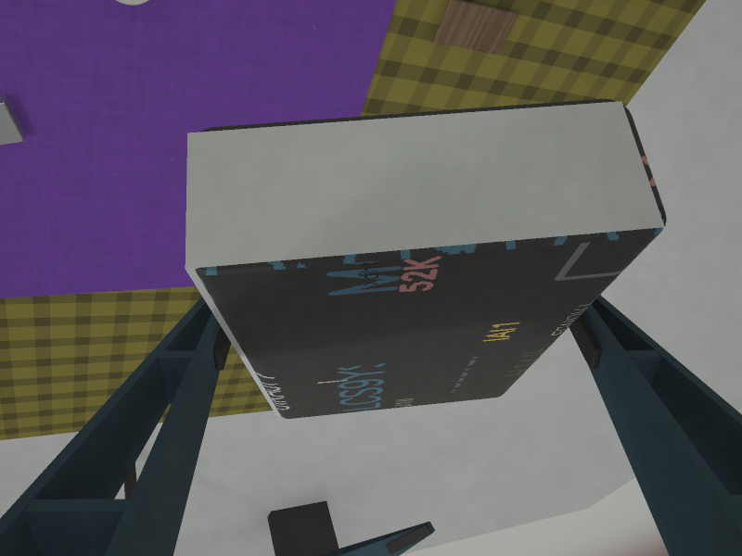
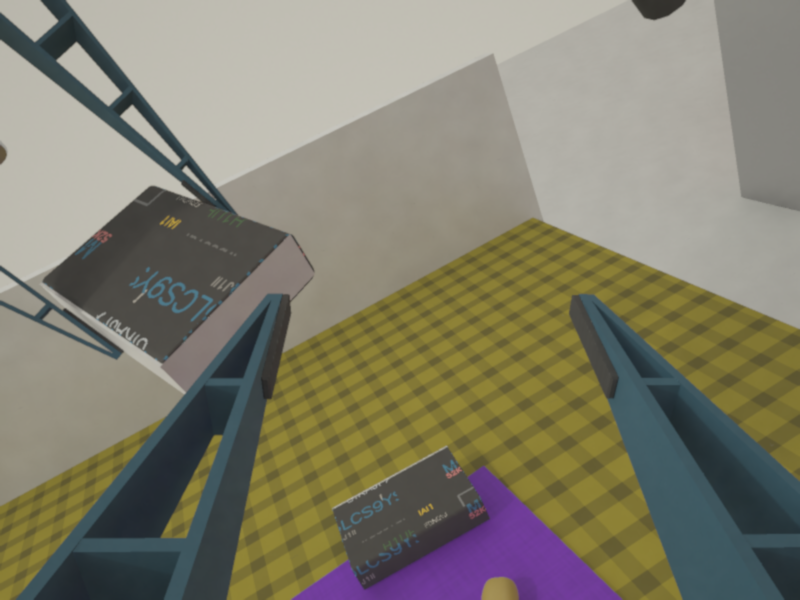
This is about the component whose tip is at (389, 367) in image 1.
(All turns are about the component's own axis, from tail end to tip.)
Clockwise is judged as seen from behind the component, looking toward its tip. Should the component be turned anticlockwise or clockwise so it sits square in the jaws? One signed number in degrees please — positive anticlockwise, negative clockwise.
-6
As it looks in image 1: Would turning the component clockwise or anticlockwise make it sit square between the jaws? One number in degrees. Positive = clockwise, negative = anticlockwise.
6
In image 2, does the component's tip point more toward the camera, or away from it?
toward
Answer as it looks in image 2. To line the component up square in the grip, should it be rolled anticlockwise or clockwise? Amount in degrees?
6° anticlockwise
